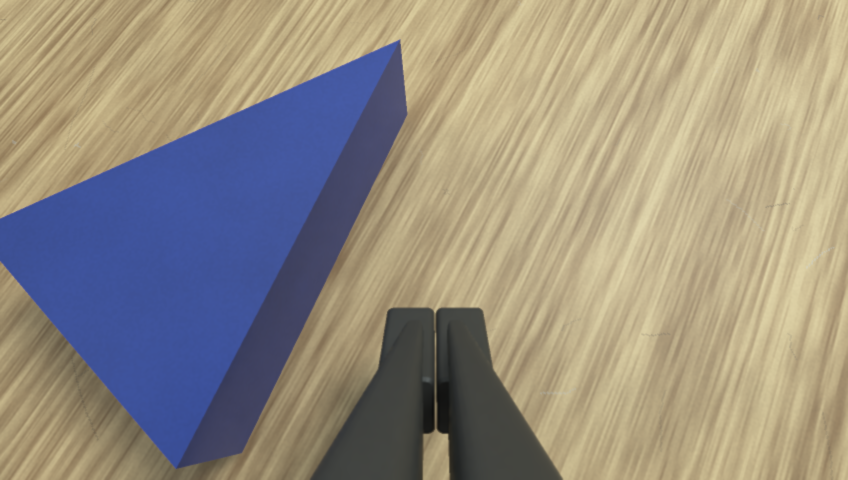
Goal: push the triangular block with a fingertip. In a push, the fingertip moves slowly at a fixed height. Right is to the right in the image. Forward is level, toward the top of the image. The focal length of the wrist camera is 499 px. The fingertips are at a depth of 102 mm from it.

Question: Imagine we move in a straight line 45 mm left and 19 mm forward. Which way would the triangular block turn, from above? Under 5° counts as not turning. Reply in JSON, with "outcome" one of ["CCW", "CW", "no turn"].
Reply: {"outcome": "no turn"}

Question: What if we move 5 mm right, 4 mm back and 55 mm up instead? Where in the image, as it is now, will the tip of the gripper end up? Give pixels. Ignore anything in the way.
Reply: [491, 289]

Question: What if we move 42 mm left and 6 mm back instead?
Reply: [229, 360]

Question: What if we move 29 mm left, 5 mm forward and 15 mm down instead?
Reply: [310, 319]

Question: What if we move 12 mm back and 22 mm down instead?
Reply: [435, 394]

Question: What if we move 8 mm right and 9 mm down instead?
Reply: [471, 337]
